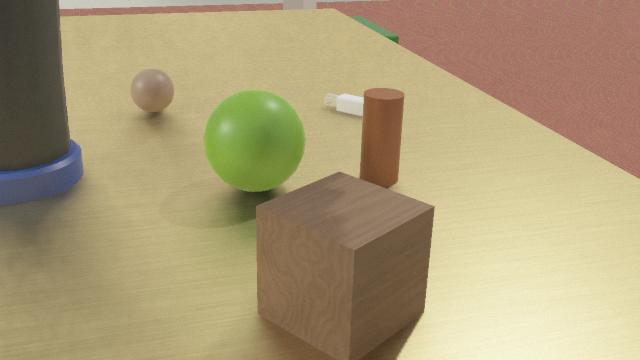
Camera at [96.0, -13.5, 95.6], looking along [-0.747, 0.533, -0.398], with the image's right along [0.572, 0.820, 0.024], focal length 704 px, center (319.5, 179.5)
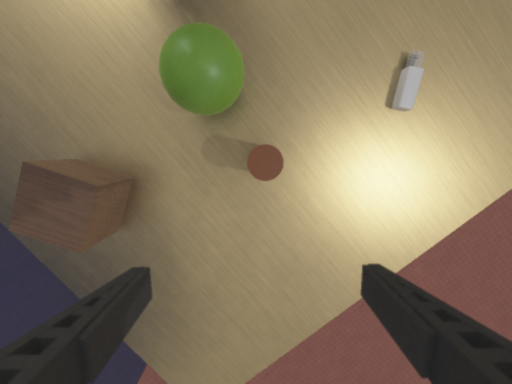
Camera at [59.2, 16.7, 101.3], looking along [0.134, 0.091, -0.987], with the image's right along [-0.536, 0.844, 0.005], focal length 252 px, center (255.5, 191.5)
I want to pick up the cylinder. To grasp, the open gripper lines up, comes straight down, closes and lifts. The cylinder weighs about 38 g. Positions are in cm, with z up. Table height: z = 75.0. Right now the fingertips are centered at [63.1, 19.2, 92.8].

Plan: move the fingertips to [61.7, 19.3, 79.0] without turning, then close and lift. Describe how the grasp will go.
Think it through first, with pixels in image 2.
Open fingertips: [221, 190] and [306, 189]
Their height above the table: 4.0 cm
Way in: clear.
Between the pads: nothing. They close 0.5 cm to the side of it.
Answer: The fingers miss it, and close on air.

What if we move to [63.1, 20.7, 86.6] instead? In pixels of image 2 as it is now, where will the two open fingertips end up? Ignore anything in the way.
[213, 241] and [337, 239]

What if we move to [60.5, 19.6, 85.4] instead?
[223, 193] and [341, 192]

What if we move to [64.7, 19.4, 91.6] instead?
[148, 300] and [328, 297]

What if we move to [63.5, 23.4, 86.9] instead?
[247, 271] and [371, 270]

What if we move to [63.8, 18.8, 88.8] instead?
[168, 250] and [314, 248]

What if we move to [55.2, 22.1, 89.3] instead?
[316, 141] and [478, 139]

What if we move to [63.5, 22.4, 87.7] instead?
[231, 269] and [362, 267]

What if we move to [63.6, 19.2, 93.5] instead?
[135, 305] and [361, 302]
